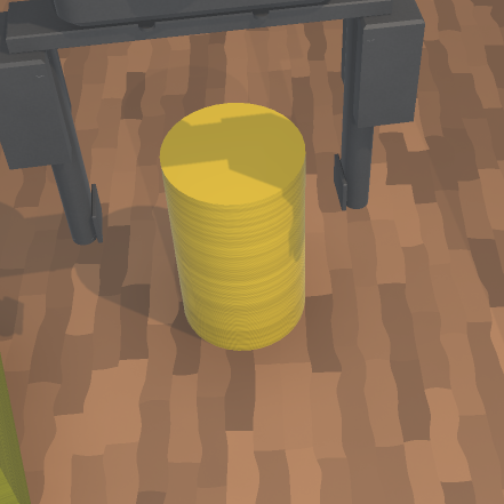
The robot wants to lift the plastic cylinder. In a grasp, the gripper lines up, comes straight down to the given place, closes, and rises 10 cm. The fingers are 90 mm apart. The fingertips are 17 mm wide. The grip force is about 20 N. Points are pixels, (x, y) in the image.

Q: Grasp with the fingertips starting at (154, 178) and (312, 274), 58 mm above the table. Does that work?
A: Yes
